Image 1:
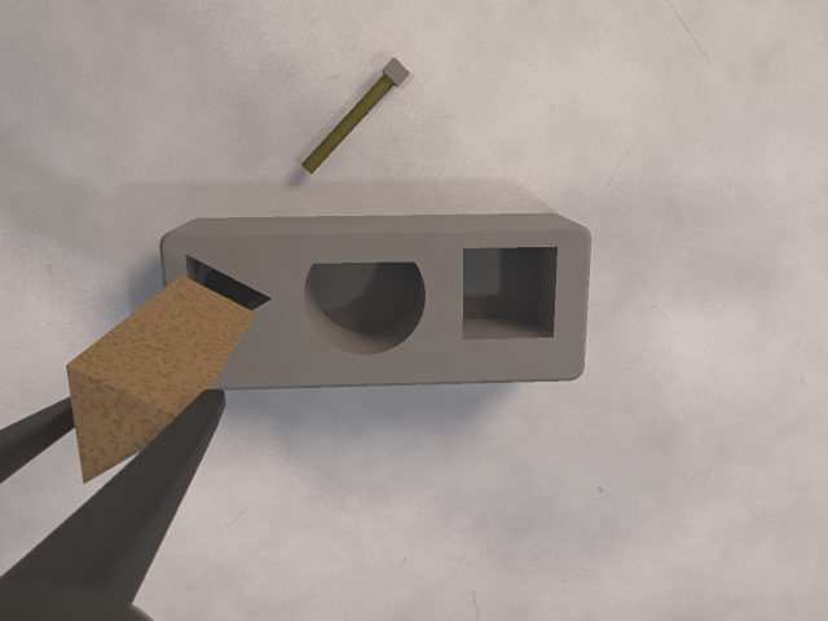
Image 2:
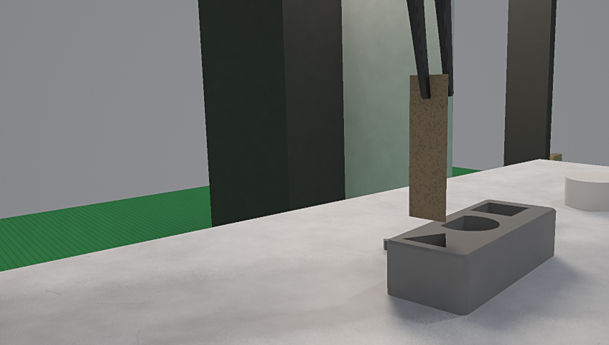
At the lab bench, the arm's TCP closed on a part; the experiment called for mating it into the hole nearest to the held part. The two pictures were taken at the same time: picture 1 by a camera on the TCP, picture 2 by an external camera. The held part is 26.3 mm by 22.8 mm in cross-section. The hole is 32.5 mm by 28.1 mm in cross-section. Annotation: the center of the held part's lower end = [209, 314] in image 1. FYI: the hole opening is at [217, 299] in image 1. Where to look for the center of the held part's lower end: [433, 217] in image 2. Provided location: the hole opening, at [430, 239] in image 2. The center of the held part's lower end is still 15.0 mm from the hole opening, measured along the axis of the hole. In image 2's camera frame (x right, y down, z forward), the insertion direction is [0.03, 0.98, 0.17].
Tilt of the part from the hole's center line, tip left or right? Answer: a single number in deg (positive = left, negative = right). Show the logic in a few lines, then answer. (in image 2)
Tip at [433, 217]
50 mm back along its center line: [434, 138]
If it were straight, that would be at [433, 138]
The difference has a component of 0.4 px right
At about 1.66 px/mm, that's 0.4 / 1.66 = 0.2 mm
Its back end leans asin(0.2 / 50) = 0° that way
=> 0
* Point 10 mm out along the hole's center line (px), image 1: [210, 306]
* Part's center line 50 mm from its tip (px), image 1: [166, 363]
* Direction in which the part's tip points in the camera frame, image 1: [-0.06, -0.27, 0.96]
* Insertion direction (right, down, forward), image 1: [-0.06, -0.26, 0.96]
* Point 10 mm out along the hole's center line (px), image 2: [430, 224]
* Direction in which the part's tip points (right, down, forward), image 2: [0.03, 0.98, 0.17]
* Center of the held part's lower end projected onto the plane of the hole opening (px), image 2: [433, 239]
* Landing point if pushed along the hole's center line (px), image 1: [219, 303]
